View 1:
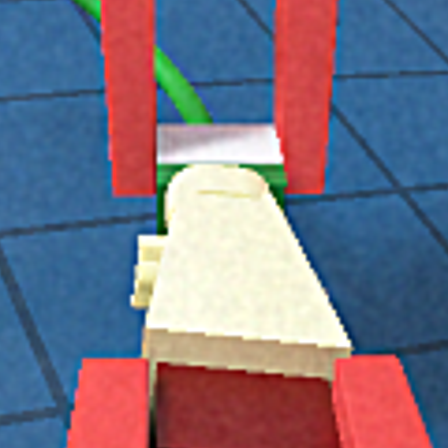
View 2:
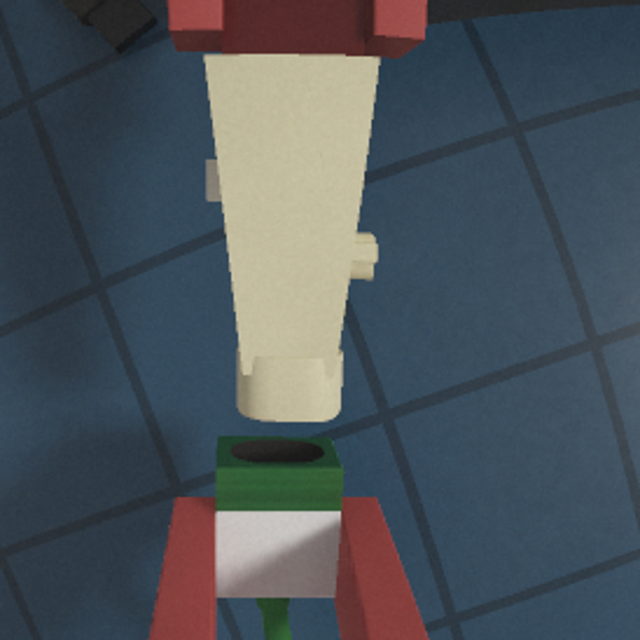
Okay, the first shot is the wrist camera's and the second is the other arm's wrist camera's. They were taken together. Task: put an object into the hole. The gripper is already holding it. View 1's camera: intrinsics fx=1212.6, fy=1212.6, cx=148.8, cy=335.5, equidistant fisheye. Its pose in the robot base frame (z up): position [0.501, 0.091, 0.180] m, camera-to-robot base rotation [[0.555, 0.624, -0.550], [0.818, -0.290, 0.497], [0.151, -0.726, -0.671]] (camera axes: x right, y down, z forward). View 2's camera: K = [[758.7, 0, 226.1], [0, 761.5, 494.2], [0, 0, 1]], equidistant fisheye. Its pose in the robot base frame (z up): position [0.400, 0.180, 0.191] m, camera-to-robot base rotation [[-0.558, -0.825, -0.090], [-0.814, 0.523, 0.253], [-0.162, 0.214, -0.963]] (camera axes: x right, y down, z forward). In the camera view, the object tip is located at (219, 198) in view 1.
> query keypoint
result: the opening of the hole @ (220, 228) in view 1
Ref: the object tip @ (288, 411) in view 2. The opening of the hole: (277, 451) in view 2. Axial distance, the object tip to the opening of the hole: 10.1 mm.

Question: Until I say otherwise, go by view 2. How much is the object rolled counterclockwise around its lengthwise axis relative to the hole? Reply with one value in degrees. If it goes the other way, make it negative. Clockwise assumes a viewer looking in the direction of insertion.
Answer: -7
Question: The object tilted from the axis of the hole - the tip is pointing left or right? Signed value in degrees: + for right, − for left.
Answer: 0
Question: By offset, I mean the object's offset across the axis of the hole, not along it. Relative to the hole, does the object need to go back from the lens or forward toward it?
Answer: Back from the lens, 10.2 mm.
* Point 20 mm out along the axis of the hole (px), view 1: (226, 291)
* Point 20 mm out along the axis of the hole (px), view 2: (279, 334)
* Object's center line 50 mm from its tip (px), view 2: (294, 75)
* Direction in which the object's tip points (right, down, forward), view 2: [0.00, 0.92, 0.39]
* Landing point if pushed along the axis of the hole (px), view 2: (286, 473)
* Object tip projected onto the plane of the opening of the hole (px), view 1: (216, 170)
